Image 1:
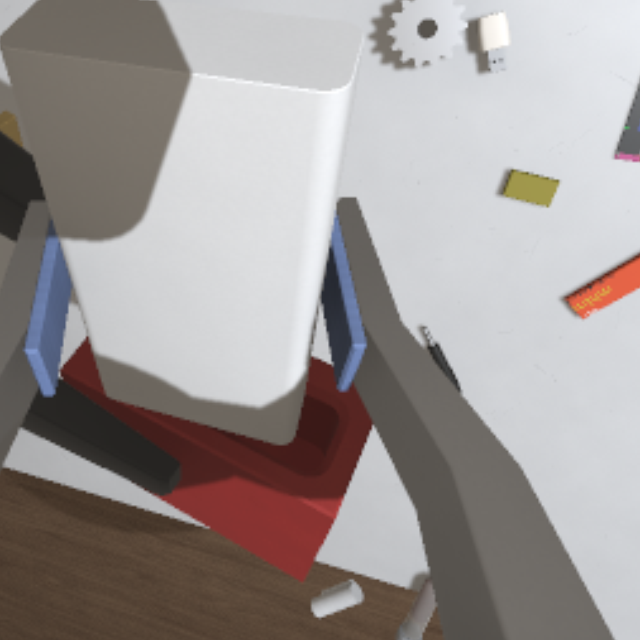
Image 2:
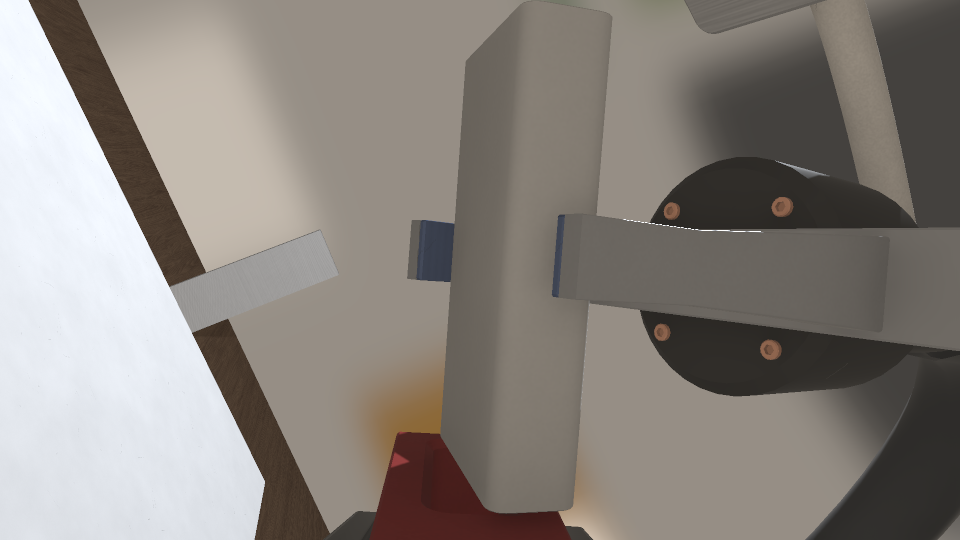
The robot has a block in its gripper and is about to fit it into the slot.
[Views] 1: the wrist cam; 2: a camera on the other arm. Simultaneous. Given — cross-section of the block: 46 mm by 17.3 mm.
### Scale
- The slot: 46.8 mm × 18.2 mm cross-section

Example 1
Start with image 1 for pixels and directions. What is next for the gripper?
Swing the block's back end 3° right, pivoting on its tip. Turn it 12° clockwise, as seen from its back end. Move the block 9 mm right and 1 mm farther from the camera. Then slide it straight in.

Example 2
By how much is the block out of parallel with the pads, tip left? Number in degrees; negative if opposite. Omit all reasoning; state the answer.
-2

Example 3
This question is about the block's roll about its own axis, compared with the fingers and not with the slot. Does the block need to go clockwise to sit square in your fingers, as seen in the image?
No

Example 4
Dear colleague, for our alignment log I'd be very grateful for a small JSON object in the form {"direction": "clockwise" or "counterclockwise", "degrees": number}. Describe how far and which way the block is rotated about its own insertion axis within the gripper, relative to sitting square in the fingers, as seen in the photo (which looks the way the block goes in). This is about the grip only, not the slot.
{"direction": "clockwise", "degrees": 19}

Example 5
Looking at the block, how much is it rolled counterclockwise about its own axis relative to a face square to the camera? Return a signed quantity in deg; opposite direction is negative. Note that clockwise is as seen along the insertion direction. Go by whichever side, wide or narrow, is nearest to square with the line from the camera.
-21
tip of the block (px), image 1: [203, 389]
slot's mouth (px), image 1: [240, 394]
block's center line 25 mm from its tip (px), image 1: [199, 326]
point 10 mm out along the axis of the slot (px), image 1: [243, 373]
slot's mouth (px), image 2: [472, 470]
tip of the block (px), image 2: [498, 465]
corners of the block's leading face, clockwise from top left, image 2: [437, 432], [504, 431], [579, 510], [488, 515]
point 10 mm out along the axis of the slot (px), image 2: [475, 426]
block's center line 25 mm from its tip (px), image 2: [506, 350]
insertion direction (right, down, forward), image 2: [-0.07, 1.00, 0.01]
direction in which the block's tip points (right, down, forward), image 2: [-0.07, 1.00, 0.06]
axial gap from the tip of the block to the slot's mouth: 4 mm
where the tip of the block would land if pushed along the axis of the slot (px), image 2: [496, 483]
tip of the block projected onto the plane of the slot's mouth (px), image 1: [203, 396]

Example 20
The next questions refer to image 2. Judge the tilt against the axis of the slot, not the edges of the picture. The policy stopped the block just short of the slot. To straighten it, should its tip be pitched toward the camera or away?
Its tip should be pitched toward the camera.
